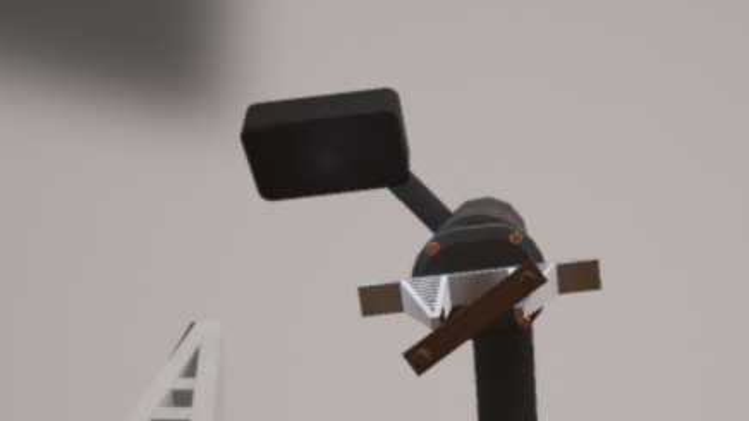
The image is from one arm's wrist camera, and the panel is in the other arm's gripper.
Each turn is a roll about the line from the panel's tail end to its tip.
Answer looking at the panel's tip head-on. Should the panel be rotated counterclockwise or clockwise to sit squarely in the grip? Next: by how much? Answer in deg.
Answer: Clockwise, 30 degrees
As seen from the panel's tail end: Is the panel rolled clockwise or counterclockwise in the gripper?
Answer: Clockwise
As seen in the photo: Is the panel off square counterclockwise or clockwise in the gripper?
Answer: Counterclockwise
